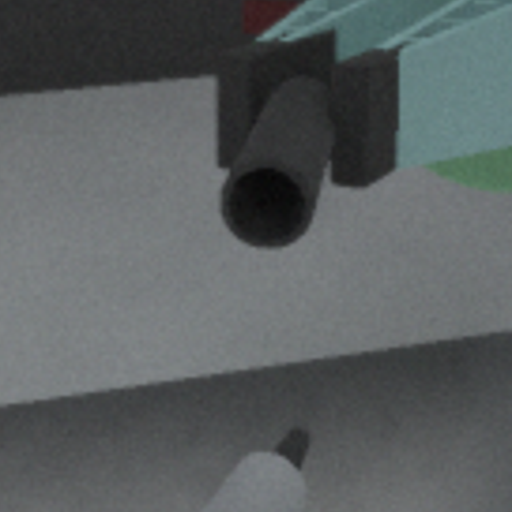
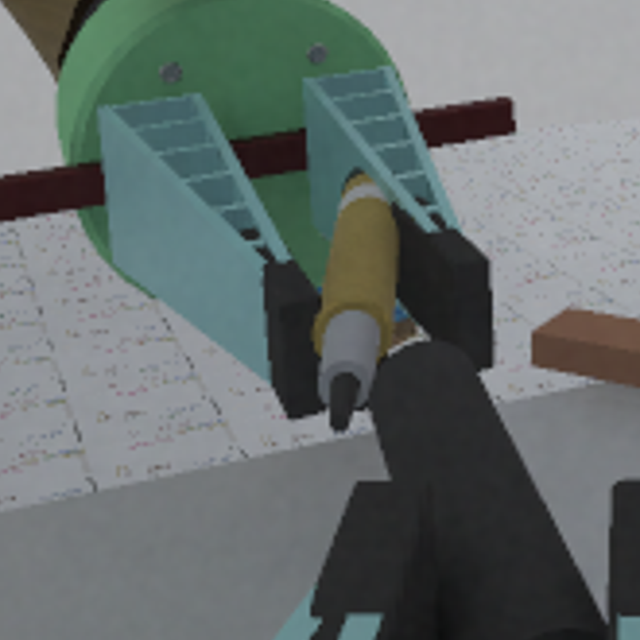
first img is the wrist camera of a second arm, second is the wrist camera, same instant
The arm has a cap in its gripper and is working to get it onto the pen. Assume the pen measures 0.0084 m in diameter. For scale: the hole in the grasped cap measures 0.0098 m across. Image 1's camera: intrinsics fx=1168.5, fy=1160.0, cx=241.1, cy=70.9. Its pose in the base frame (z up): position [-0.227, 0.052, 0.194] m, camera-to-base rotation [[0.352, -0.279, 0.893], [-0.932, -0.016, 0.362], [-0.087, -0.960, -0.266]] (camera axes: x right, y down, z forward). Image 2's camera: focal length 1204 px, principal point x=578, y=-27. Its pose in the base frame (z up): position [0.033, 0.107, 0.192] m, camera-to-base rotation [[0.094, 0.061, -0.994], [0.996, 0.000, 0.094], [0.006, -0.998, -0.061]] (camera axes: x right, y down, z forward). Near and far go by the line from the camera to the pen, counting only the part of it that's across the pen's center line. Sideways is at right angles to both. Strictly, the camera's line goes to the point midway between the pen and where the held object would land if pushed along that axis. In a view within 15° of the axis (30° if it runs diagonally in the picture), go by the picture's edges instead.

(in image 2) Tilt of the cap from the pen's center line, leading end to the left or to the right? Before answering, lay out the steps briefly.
Leading end at x=423, y=391
30 mm back along its center line: x=487, y=550
If it were straight, that would be at x=420, y=566
The difference has a component of 66.0 px to the right
At about 11.58 px/mm, that's 66.0 / 11.58 = 5.7 mm
Its back end leans asin(5.7 / 30) = 11° that way, so its leading end points to the left
Final answer: Left

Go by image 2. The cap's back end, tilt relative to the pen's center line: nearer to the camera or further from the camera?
Nearer

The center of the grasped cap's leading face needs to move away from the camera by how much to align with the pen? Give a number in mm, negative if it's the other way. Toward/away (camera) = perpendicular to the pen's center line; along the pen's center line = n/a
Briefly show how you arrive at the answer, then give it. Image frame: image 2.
Image 2: leading end at x=423, y=391, pen at x=339, y=424
Image 1: leading end at x=266, y=204, pen at x=299, y=438
Let g be the gap along the axis, d the offset away from image 2's camera, and s the offset to the right in image 2
s ≈ 9.6 mm
In image 2 it looks -4.1 mm out along the axis: 0.5 g + 0.87 d - 0.05 s = -4.1
In image 1 it looks 21.8 mm out along the axis: 0.54 g - 0.68 d - 0.49 s = 21.8
Solving: g = 25.4 mm, d = -18.8 mm
Final answer: +18.8

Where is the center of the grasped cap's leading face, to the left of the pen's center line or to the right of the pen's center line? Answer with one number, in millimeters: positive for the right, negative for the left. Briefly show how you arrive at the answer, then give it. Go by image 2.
Leading end at x=423, y=391, pen at x=339, y=424
Gap along the axis ≈ 25.4 mm
Pushed straight on, it lands at x=425, y=294
Its miss has a component of 73.7 px to the right
Scale that way ≈ 7.67 px/mm
Offset = 73.7 / 7.67 = 9.6 mm
Final answer: +9.6
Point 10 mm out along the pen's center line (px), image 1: x=325, y=397
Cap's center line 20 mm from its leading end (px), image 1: x=284, y=161
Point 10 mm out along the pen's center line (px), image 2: x=333, y=466
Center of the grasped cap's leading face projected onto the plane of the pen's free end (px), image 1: x=191, y=273

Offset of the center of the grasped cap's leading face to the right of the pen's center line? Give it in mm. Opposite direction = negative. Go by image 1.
-19.9

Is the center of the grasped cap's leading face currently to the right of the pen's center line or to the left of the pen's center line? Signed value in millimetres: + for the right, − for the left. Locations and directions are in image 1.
-19.9

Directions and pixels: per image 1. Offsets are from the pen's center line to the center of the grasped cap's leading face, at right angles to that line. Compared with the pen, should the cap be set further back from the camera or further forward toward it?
Further back
